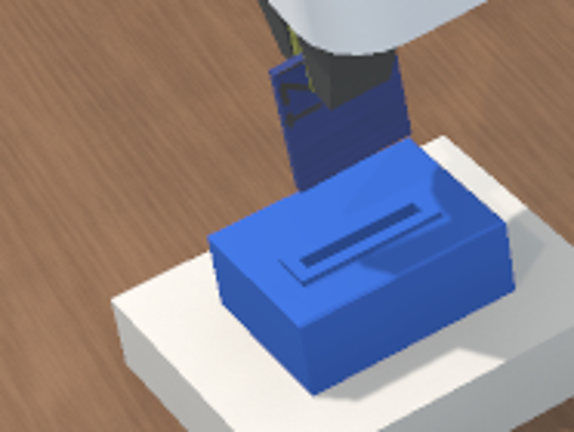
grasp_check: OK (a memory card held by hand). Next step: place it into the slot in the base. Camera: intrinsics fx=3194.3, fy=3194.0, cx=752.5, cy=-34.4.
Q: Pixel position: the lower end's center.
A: [354, 161]

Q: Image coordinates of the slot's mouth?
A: [361, 234]

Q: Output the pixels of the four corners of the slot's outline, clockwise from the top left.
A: [298, 259], [412, 202], [422, 210], [308, 268]

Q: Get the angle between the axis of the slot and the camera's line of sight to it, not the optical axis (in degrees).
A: 51

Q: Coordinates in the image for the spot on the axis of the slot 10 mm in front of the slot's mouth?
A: [353, 193]

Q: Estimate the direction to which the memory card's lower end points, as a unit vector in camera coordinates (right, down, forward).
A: [0.05, 0.71, 0.70]

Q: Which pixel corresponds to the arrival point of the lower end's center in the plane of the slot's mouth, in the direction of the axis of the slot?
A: [366, 230]

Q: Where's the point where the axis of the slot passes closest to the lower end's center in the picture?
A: [348, 164]

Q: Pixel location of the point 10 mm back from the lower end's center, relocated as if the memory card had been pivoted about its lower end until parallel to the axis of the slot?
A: [347, 118]

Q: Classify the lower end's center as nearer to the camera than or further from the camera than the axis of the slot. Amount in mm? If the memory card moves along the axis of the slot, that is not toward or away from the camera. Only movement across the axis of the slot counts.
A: 0.9 mm further

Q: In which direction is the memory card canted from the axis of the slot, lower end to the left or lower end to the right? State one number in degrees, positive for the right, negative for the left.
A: +1

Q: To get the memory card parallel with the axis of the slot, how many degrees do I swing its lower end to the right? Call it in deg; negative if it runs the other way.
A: -1

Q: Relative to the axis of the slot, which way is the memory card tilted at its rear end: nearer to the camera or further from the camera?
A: Nearer

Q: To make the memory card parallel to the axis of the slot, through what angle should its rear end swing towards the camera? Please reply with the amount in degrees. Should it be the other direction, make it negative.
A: -10
